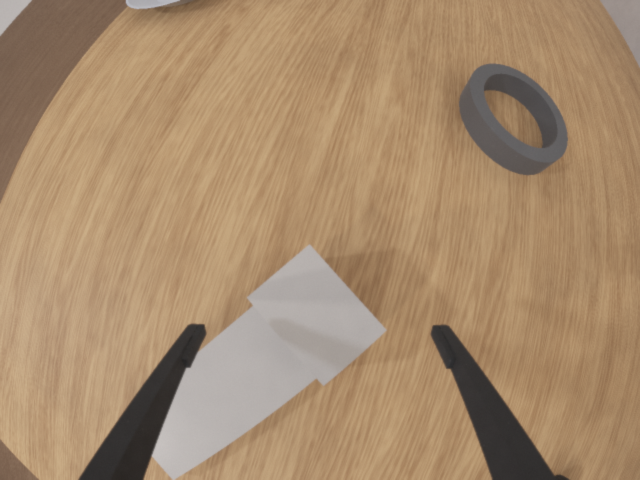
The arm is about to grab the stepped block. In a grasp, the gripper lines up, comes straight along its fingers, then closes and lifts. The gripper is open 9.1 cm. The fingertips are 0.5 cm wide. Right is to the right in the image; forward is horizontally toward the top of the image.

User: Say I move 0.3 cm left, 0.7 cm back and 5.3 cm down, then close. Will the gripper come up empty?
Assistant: Yes

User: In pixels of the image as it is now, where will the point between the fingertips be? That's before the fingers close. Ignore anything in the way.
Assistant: (313, 339)

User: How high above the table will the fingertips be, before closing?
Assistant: 1.2 cm

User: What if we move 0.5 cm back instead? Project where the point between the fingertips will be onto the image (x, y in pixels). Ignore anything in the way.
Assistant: (318, 344)

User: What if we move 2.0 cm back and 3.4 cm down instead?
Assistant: (318, 368)
